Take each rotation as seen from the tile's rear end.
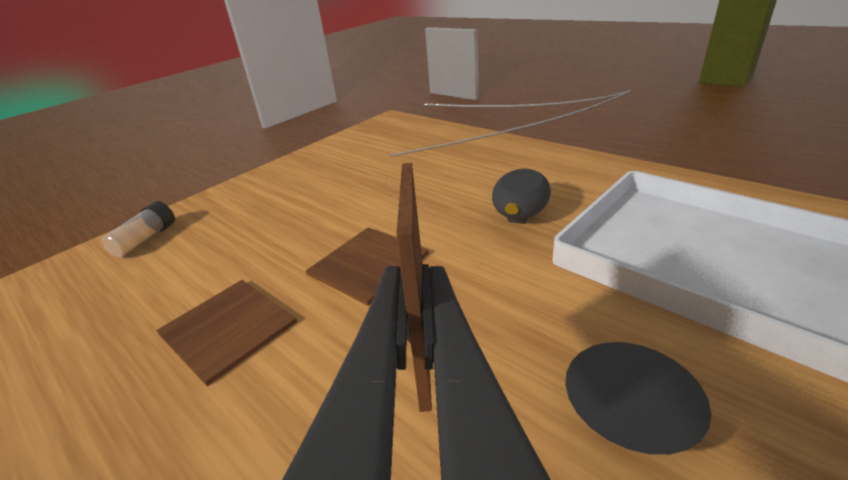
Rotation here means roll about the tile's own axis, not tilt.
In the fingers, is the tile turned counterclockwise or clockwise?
Counterclockwise
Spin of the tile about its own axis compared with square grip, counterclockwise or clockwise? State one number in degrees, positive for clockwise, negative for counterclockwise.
-5
